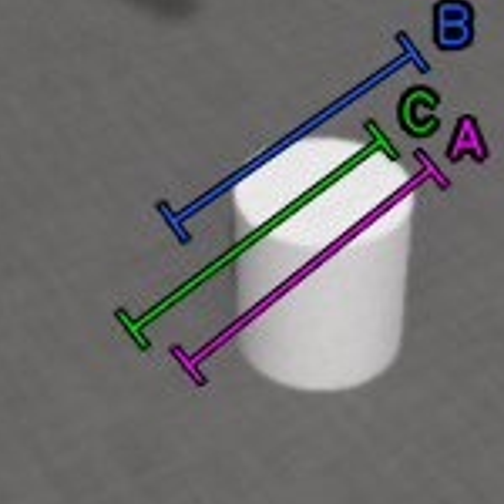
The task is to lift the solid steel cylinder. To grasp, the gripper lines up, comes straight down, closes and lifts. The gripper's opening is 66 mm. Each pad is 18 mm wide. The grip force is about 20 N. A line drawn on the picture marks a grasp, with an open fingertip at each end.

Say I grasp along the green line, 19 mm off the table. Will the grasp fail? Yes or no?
No
